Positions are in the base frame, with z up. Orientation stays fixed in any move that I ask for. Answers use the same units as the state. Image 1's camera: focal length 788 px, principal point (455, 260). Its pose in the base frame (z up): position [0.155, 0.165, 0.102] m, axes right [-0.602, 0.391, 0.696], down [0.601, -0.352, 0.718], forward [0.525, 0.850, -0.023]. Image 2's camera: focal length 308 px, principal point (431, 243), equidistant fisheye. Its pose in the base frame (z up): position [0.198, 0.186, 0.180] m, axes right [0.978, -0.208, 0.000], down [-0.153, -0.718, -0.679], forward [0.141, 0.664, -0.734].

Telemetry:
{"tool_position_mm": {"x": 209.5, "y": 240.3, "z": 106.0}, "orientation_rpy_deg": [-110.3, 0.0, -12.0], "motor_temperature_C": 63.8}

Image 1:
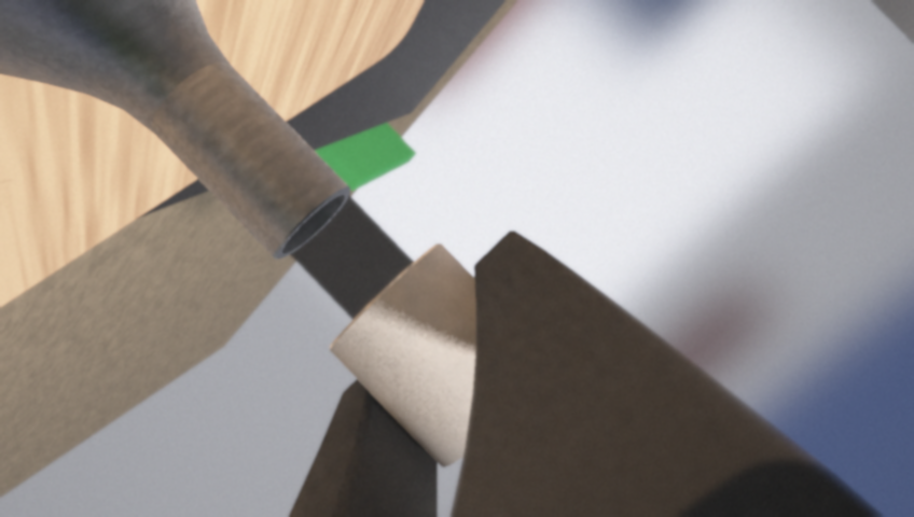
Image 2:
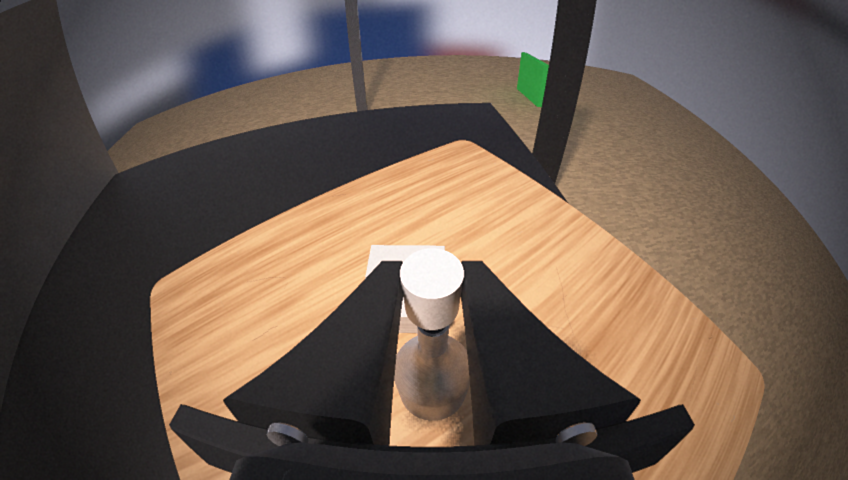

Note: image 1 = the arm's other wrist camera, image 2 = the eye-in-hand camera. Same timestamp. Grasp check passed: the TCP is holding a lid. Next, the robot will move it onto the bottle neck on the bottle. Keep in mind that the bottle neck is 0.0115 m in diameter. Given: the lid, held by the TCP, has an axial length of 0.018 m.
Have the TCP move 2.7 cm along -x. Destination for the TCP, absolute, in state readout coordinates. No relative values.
{"x": 182.5, "y": 240.3, "z": 106.0}
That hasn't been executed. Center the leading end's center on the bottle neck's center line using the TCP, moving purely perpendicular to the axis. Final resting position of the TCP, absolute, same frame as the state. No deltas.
{"x": 210.0, "y": 240.6, "z": 106.0}
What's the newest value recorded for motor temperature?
63.8 C
